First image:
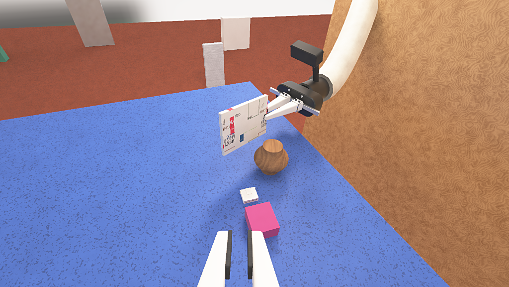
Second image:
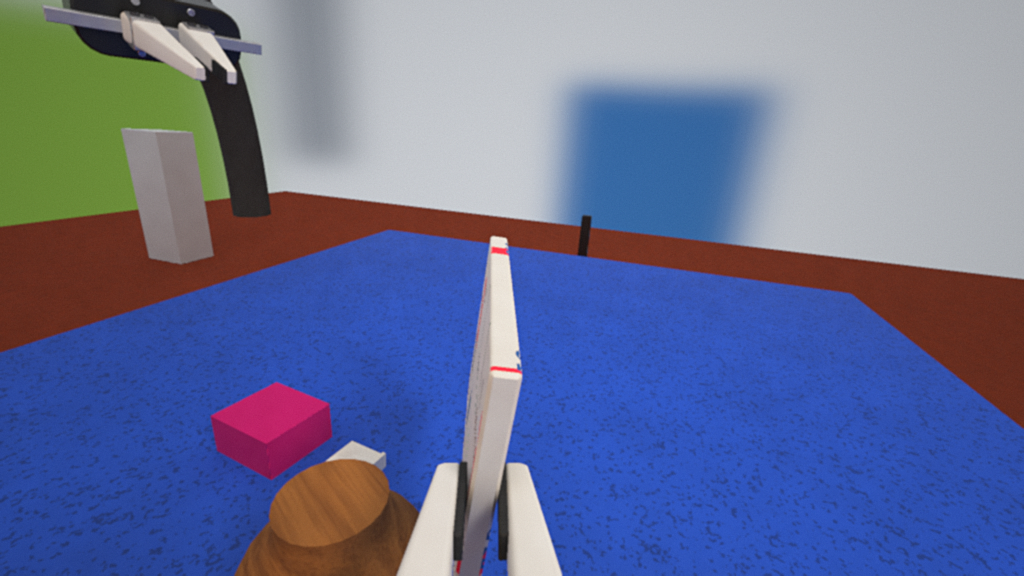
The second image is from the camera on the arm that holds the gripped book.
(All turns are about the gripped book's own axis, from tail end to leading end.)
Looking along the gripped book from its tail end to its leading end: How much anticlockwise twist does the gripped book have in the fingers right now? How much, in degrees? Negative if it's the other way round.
-7
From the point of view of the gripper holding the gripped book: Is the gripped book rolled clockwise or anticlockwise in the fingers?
Clockwise
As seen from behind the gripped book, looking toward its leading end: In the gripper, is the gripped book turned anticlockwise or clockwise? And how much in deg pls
Clockwise, 7°
